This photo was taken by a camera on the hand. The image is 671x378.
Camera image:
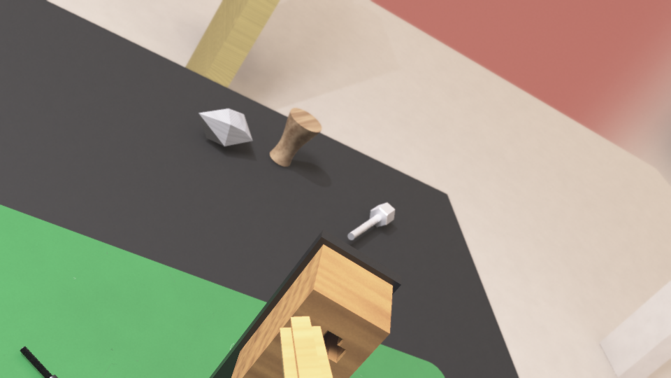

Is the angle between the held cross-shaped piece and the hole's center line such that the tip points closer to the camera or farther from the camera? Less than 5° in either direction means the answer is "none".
Farther
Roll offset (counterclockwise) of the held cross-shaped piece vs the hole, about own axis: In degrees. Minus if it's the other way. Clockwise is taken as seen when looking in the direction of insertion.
33
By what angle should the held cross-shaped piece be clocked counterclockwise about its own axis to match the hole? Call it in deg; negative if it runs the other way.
-33
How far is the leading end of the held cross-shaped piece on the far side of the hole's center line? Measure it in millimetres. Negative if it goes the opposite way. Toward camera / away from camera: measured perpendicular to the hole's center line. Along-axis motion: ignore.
-19.8
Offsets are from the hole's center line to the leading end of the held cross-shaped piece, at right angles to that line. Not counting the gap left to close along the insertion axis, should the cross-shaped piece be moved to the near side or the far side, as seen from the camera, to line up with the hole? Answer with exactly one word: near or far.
far
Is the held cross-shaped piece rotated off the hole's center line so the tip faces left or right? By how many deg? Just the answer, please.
9° left
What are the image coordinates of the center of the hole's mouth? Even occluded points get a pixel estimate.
(325, 347)
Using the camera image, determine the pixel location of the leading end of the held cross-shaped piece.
(300, 335)
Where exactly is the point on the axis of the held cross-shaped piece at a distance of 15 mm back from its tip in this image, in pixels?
(304, 358)
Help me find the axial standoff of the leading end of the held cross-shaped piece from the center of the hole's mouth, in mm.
19.6
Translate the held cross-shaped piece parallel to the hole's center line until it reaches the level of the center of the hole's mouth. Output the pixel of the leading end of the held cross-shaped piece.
(309, 293)
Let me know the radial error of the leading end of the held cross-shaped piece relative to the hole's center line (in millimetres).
21.4
